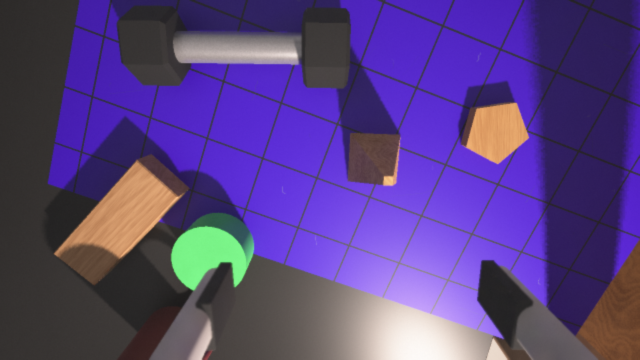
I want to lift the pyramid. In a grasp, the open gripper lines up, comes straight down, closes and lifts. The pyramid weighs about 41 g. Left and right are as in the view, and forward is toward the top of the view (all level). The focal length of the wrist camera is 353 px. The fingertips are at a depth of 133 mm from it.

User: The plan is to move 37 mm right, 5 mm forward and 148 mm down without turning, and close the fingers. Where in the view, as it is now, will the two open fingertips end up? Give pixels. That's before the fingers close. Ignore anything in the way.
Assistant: (328, 174) and (447, 173)

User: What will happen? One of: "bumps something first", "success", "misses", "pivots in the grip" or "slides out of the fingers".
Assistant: success
